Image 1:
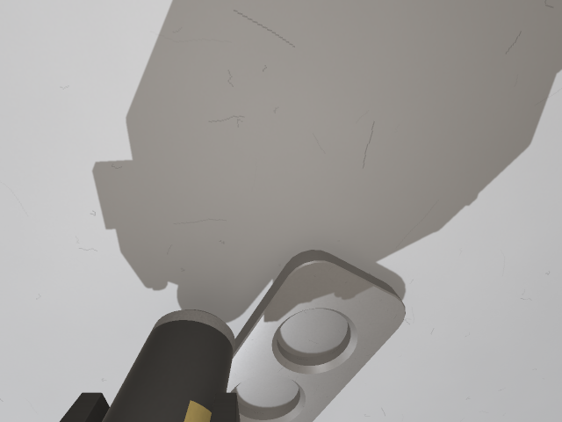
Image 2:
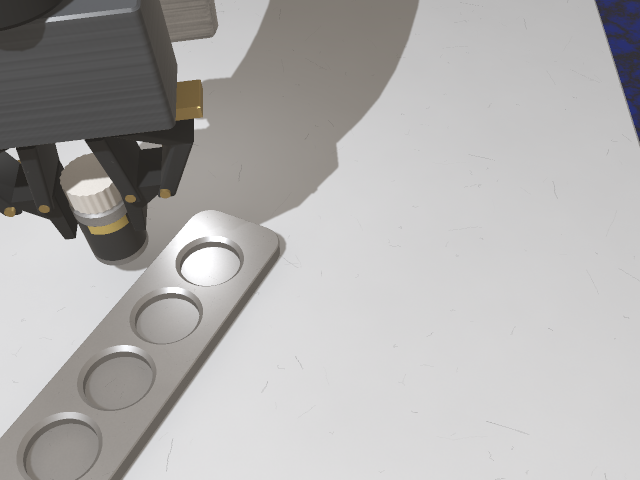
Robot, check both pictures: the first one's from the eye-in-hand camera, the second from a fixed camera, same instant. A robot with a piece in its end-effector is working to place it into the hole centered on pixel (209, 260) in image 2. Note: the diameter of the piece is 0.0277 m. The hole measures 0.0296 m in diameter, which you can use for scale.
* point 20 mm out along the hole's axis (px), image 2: (204, 231)
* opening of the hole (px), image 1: (315, 343)
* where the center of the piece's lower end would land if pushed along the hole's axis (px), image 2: (123, 249)
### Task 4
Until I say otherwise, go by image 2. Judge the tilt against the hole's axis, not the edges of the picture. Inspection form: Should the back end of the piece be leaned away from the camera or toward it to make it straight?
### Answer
The back end should be leaned 4.5° away from the camera.
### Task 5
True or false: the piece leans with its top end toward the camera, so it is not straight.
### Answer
True
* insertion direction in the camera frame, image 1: [-0.07, -0.34, 0.94]
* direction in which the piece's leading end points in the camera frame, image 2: [0.07, 0.62, 0.78]
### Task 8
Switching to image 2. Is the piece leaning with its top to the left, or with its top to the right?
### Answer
Top to the left
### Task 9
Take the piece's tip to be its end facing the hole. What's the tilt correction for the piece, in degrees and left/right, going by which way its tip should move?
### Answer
5.2° left
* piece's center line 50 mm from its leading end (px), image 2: (90, 176)
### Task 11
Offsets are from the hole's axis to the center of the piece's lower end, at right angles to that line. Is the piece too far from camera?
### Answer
Yes
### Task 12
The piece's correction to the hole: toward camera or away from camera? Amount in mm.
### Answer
Toward camera, 19.9 mm.
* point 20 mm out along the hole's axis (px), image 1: (328, 397)
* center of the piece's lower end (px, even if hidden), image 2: (121, 245)
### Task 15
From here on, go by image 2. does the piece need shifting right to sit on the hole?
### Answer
yes
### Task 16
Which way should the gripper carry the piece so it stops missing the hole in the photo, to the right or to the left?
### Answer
It should carry it to the right.
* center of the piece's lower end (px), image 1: (196, 334)
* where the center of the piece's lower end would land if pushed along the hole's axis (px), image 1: (198, 326)
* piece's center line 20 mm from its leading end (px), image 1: (173, 398)
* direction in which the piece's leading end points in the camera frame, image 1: [0.00, -0.43, 0.90]
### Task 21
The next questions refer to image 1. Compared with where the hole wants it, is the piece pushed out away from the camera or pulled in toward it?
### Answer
Pulled in
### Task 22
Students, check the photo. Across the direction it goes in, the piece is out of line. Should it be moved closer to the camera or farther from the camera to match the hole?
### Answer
Farther
